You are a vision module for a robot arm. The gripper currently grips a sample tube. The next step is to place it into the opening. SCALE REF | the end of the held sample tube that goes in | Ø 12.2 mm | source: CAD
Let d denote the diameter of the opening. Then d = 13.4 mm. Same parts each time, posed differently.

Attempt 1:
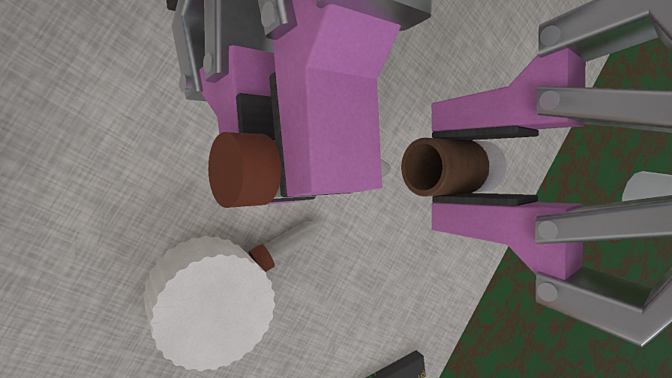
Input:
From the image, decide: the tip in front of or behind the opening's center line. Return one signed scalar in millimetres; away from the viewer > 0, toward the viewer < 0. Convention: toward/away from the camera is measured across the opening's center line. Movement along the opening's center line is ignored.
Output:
0.0
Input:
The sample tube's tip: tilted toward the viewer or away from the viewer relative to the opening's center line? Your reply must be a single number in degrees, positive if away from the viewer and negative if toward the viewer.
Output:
0
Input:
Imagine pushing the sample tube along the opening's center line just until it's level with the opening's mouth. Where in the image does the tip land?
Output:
(422, 168)

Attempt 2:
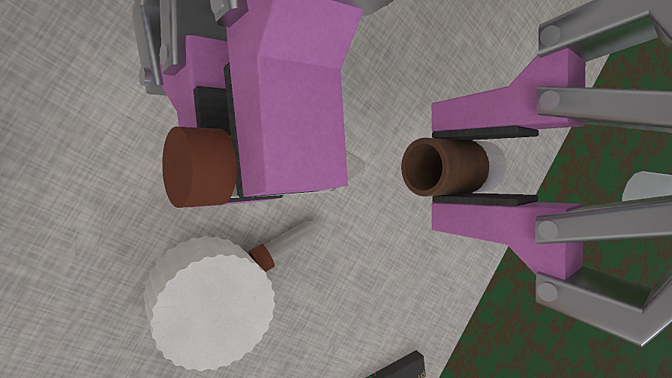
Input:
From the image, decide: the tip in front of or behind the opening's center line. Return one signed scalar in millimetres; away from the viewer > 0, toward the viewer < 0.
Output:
0.1
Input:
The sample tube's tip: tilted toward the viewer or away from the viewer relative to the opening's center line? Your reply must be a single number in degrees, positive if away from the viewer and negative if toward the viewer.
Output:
0
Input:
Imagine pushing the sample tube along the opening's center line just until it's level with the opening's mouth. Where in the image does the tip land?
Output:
(422, 165)

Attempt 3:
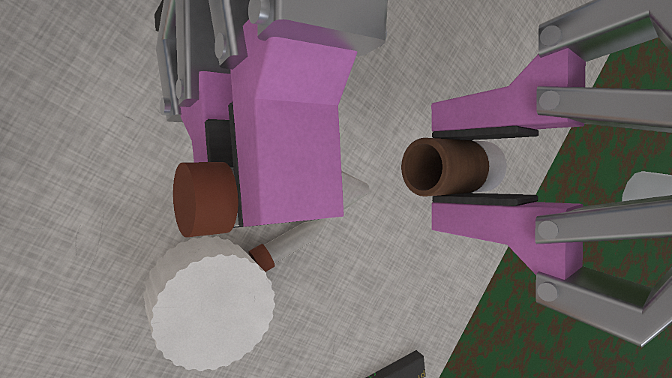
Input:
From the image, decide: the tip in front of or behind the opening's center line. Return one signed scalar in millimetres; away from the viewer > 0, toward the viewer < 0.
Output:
1.7
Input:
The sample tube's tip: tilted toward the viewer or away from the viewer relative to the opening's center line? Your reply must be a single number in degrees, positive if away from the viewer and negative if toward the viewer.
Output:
-5
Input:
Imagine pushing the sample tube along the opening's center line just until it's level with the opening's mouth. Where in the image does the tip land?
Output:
(418, 186)

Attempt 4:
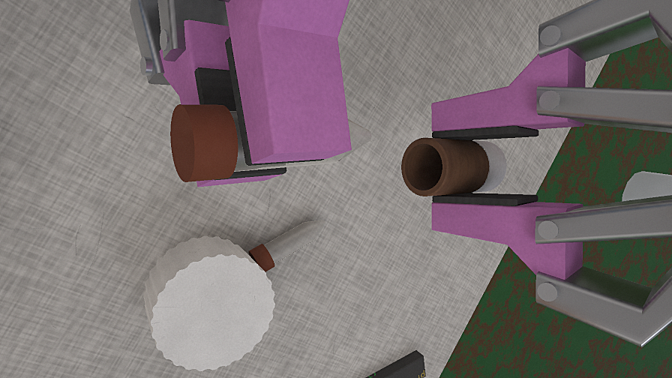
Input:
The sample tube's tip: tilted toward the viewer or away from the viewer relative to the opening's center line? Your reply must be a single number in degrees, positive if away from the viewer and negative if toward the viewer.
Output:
-4
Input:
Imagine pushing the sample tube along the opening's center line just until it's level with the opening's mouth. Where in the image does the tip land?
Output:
(423, 139)

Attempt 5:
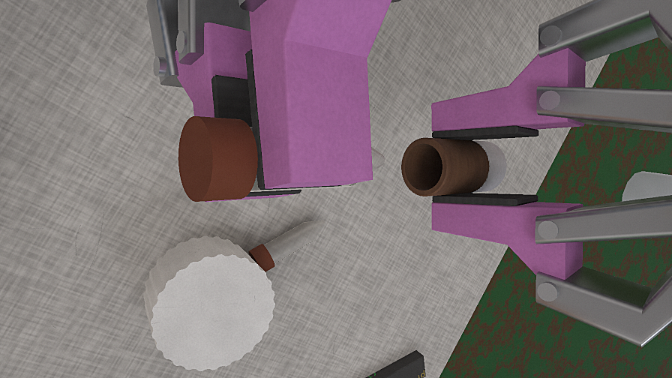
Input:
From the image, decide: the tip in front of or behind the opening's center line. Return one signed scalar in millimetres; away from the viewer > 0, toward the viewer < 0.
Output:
-5.6
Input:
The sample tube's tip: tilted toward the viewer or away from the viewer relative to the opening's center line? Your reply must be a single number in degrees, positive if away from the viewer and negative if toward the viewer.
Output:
0
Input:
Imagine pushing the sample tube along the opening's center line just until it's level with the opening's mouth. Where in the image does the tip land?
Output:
(439, 160)

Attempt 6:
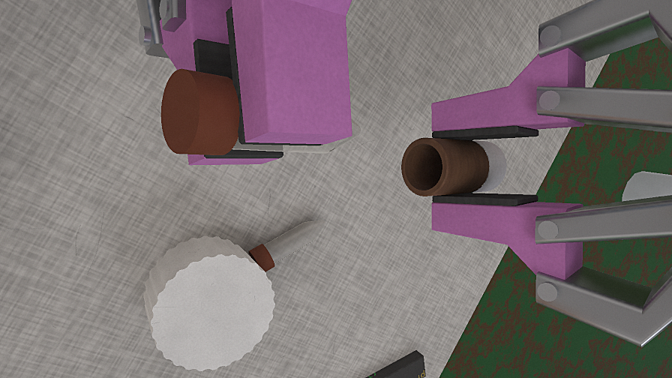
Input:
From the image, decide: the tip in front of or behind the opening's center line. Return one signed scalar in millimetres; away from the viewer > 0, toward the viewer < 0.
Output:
1.8
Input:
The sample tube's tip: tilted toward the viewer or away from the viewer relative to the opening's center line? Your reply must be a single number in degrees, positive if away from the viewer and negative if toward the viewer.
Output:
5
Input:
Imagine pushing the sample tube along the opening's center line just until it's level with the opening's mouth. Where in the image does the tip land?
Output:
(419, 134)

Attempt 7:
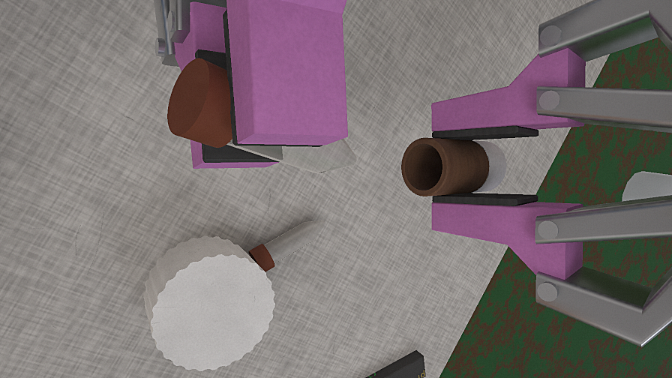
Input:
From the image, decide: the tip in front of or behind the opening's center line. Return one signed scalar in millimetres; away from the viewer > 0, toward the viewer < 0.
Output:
4.0
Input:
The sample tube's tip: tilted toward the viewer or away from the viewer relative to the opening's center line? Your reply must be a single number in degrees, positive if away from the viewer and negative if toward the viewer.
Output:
5
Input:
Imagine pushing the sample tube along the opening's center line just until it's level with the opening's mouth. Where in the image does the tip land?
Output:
(412, 160)
